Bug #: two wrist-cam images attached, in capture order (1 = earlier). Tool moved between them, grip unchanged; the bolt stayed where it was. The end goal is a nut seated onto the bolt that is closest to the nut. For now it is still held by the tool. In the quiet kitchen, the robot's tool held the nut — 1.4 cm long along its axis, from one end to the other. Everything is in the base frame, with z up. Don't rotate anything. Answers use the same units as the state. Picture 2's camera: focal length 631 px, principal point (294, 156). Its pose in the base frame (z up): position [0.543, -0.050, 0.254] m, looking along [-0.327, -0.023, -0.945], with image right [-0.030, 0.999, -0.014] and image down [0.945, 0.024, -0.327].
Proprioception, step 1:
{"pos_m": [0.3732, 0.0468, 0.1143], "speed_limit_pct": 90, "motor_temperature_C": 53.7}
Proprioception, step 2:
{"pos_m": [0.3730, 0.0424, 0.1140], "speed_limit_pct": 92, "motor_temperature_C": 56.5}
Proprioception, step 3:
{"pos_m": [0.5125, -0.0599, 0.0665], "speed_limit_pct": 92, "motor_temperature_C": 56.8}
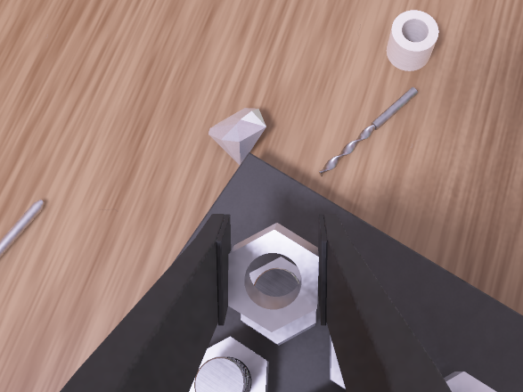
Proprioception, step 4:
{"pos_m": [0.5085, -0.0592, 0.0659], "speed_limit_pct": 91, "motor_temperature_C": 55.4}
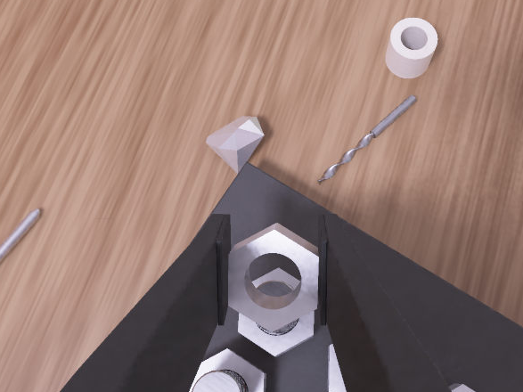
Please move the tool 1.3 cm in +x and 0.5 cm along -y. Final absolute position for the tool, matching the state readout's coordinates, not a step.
[0.5215, -0.0642, 0.0659]
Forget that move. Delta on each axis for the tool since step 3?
[-0.0040, 0.0007, -0.0006]
